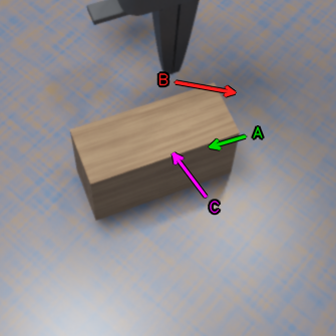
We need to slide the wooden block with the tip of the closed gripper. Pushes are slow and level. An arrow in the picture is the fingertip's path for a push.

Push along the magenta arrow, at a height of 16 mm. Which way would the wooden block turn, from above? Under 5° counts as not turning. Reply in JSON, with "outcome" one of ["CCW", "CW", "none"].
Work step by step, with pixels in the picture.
The push goes from [205, 196] to [173, 154].
In the picture, it goes mostly up.
The center of mass is at [154, 152]. Projected to the push's height, it's at [154, 162].
The push's line passes right of the center of mass.
Pushing up, right of the center of mass, turns it counterclockwise.
Answer: {"outcome": "CCW"}
